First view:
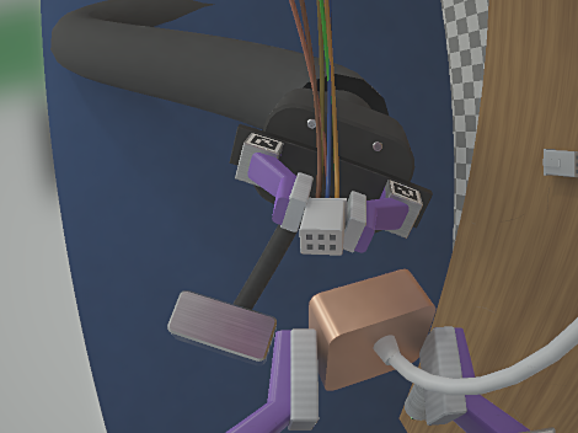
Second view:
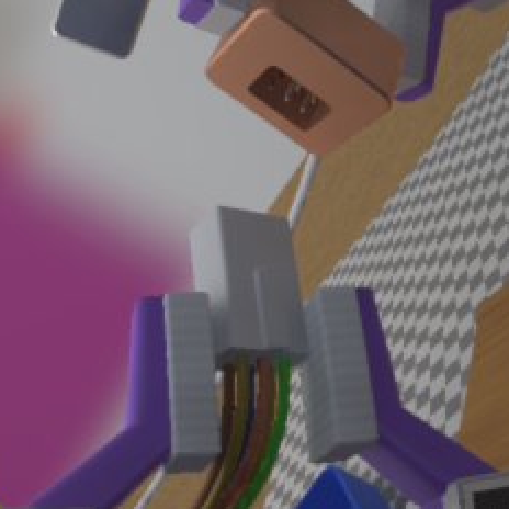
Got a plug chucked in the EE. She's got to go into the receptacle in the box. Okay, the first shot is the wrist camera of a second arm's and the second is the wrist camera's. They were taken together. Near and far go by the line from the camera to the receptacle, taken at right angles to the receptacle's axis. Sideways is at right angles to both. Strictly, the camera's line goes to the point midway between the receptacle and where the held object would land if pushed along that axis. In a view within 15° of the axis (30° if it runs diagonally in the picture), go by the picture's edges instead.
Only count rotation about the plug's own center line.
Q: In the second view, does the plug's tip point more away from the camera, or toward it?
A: away
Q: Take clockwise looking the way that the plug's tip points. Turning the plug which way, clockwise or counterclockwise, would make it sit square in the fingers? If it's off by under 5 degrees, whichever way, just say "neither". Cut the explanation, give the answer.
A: counterclockwise
